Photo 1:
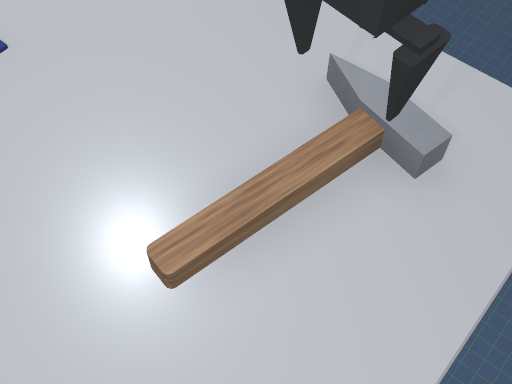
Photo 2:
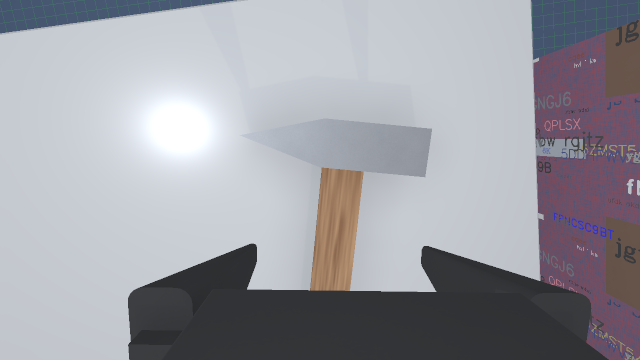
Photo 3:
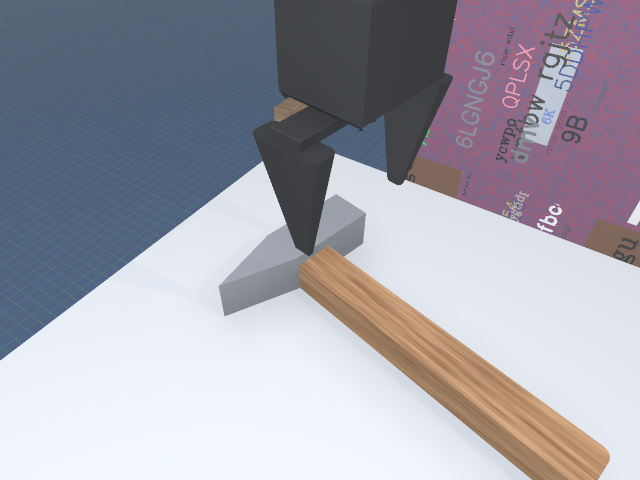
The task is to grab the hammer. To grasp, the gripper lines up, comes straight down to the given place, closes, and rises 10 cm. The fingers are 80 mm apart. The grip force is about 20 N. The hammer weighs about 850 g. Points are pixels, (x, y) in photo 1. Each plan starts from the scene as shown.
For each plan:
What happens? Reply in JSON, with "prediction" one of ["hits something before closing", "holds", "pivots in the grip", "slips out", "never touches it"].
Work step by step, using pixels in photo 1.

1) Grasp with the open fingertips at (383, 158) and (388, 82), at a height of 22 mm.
Way in: clear.
The fingers overlap it by 10 mm from their tips.
They meet a corner or a slope.
That's too steep for friction to hold.
Answer: {"prediction": "slips out"}

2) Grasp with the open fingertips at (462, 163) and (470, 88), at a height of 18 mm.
Way in: clear.
Between the pads: nothing. They close 8 mm to the side of it.
Answer: {"prediction": "never touches it"}
